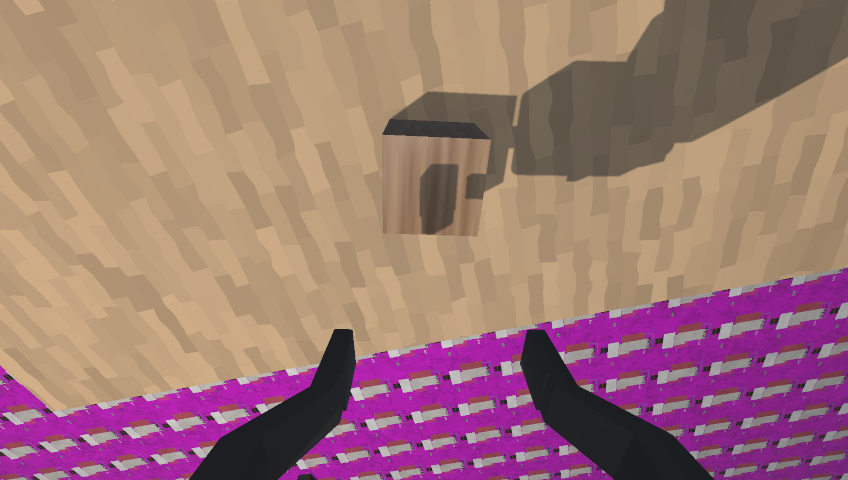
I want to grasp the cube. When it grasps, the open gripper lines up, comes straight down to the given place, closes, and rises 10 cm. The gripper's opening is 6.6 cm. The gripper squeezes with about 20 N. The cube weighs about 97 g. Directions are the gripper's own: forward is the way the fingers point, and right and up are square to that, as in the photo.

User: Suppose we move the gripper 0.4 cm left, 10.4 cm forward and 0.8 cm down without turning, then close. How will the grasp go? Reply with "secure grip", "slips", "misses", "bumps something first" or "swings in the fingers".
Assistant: misses

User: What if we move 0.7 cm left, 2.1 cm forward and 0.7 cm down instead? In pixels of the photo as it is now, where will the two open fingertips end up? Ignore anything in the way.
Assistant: (347, 323) and (492, 323)

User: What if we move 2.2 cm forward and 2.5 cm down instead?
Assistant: (365, 351) and (502, 351)

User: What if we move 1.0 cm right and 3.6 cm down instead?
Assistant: (383, 407) and (532, 407)

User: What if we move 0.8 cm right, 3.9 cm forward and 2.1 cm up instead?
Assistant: (381, 250) and (522, 251)

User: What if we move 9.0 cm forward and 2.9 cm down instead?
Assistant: (380, 277) and (478, 278)

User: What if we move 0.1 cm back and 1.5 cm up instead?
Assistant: (350, 320) and (530, 320)

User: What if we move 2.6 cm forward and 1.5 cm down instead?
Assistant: (365, 329) and (502, 330)

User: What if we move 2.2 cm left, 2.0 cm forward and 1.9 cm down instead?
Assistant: (317, 343) and (458, 343)
